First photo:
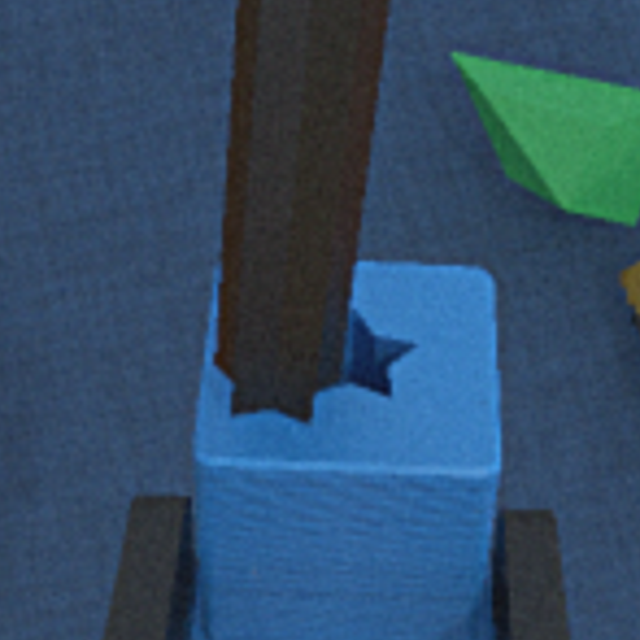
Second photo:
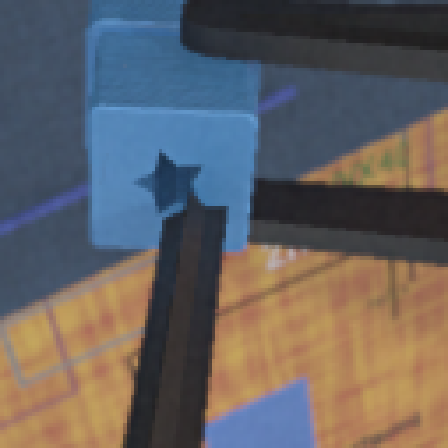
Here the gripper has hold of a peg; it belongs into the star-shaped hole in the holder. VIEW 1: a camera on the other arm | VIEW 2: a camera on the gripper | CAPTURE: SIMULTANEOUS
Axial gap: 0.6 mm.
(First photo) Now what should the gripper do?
Tilt the peg's rear end 4.2° left and 4.3° toward the camera, pivoting on its tip. Move the peg 5.4 mm right and 3.7 mm away from the camera. Then slide it straight in.
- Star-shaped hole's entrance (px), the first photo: (352, 356)
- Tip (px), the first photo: (275, 385)
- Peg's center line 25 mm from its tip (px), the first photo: (306, 72)
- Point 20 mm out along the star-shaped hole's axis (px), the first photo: (361, 129)
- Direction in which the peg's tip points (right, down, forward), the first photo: [-0.15, 0.73, 0.66]
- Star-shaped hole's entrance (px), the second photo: (170, 184)
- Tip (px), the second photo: (198, 222)
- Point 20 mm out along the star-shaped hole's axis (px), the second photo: (169, 270)
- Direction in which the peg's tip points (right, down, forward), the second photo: [0.04, -0.63, 0.78]
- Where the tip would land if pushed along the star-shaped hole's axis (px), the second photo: (198, 219)
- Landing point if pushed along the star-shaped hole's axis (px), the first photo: (275, 391)
